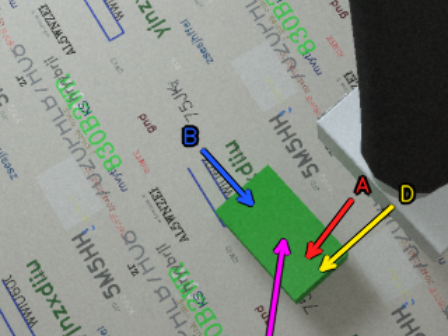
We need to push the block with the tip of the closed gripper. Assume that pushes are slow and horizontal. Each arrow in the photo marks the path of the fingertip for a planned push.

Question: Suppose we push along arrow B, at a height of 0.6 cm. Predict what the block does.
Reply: It slides along with almost no turn.
